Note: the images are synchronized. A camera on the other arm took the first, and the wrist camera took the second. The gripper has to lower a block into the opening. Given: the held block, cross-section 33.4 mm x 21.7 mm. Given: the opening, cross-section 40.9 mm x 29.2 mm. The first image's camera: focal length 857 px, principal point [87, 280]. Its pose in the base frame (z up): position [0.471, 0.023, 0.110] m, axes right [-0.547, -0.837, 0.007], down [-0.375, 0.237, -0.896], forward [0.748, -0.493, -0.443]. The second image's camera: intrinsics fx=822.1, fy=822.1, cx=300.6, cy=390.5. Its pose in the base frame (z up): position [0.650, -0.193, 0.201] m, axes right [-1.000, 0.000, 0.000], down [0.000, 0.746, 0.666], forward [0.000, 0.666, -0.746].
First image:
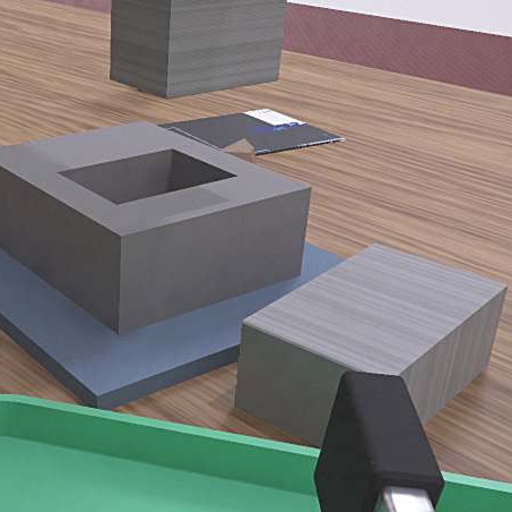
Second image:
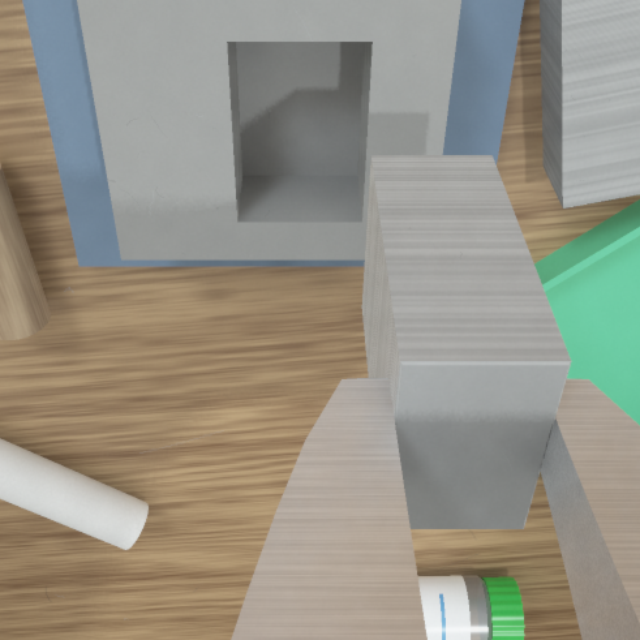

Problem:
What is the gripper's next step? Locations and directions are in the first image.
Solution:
Move the block 10.7 mm left and 21.8 mm away from the camera. Then guide it straight in.
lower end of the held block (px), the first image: [194, 80]
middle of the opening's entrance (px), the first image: [147, 174]
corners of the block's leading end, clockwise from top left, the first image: [109, 80], [217, 64], [278, 81], [166, 100]
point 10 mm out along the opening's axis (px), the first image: [148, 139]
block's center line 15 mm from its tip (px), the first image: [198, 15]
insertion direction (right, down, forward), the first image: [-0.01, 0.90, 0.44]
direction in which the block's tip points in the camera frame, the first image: [-0.01, 0.90, 0.44]
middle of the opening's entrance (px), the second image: [299, 138]
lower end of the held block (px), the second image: [422, 235]
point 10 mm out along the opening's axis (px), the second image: [299, 159]
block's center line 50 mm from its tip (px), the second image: [459, 413]
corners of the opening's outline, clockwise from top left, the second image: [227, 41], [372, 41], [362, 221], [237, 221]
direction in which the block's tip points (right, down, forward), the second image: [0.00, -0.67, 0.75]
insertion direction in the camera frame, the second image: [0.00, -0.67, 0.75]
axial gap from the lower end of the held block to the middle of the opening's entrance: 31.2 mm
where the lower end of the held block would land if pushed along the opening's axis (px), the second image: [406, 161]
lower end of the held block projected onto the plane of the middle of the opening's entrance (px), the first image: [186, 204]
